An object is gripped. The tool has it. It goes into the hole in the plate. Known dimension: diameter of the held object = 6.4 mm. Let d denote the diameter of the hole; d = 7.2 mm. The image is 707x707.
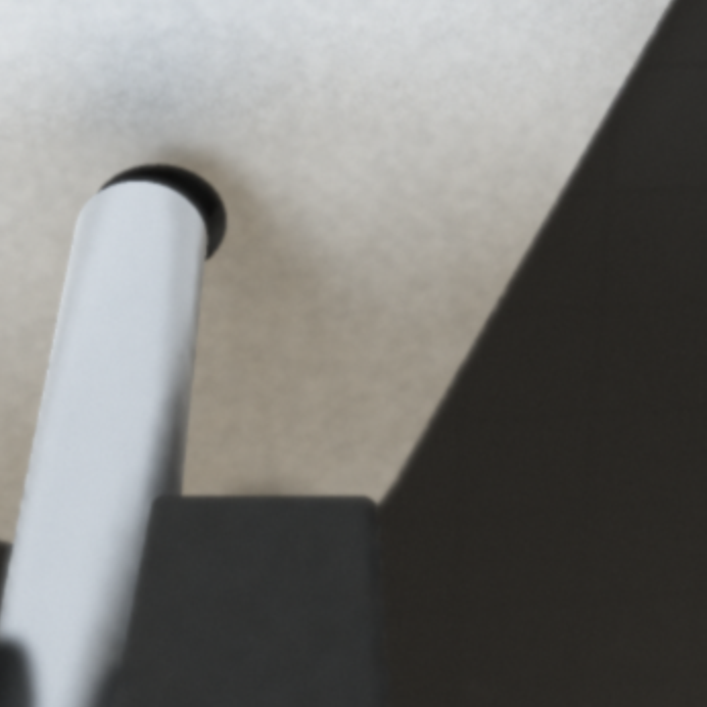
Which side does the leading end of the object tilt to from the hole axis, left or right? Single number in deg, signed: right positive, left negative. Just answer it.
+4
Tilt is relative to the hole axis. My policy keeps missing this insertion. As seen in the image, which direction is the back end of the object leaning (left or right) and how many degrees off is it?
Left, 4 degrees
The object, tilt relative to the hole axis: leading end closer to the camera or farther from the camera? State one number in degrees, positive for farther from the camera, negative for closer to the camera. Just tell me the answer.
+3
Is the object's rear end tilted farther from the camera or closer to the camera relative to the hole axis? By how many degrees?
Closer, 3°
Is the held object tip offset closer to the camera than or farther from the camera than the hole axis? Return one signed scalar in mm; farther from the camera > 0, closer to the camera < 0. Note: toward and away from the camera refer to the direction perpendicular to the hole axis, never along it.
-3.4
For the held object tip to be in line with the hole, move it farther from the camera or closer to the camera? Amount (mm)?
Farther, 3.4 mm
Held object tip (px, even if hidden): [142, 231]
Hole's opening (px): [158, 221]
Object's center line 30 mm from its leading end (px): [80, 654]
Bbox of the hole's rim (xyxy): [89, 164, 227, 276]
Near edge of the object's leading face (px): [143, 185]
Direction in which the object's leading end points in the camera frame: [-0.06, -0.59, 0.81]
